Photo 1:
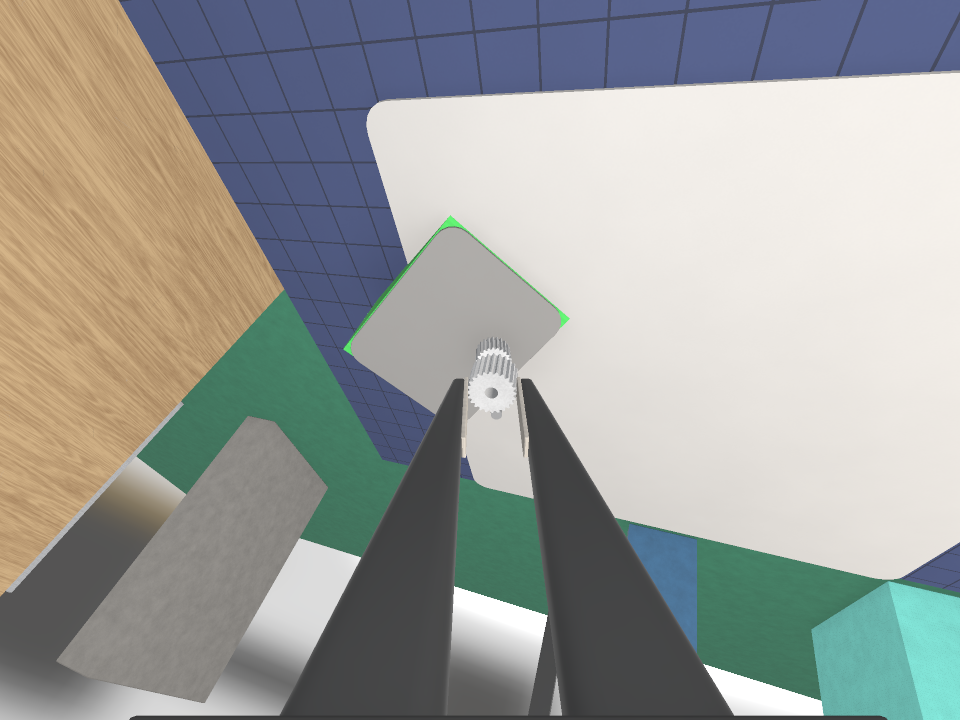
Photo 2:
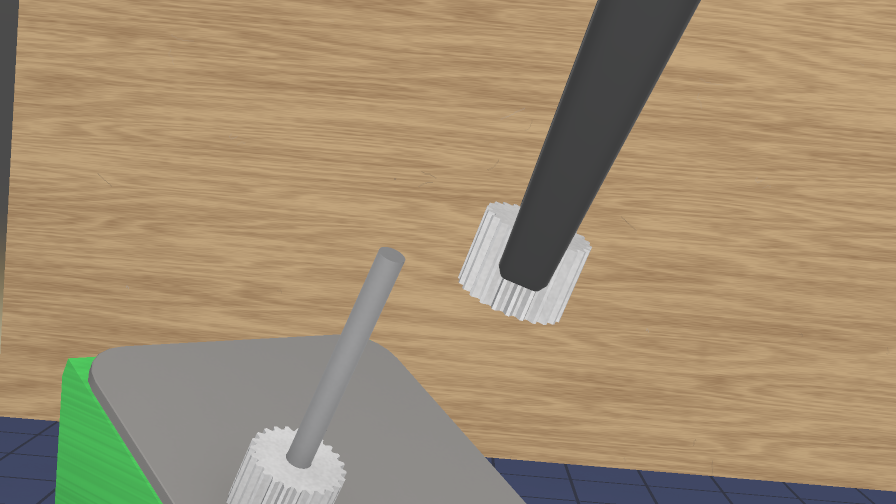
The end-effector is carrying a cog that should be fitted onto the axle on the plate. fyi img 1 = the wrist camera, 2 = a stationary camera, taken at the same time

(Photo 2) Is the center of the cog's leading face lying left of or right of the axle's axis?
right
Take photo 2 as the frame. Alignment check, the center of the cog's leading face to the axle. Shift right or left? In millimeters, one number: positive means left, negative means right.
+22.3
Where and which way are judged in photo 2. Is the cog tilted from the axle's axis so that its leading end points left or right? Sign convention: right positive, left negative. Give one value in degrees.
+3
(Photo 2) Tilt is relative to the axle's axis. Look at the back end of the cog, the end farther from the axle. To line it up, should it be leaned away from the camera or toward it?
Toward it
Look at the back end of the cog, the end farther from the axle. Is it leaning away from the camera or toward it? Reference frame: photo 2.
Away
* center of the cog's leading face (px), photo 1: (494, 373)
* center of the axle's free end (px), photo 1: (496, 414)
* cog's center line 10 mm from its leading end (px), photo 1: (492, 386)
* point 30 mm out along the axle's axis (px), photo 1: (498, 458)
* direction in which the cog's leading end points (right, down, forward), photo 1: [0.12, -0.51, 0.85]
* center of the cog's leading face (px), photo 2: (509, 297)
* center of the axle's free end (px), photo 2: (392, 254)
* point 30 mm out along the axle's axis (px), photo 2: (458, 109)
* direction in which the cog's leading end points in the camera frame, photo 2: [-0.36, 0.89, 0.29]
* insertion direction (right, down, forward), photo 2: [-0.39, 0.82, 0.40]
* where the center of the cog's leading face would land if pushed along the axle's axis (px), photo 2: (505, 305)
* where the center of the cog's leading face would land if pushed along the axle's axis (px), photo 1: (494, 371)
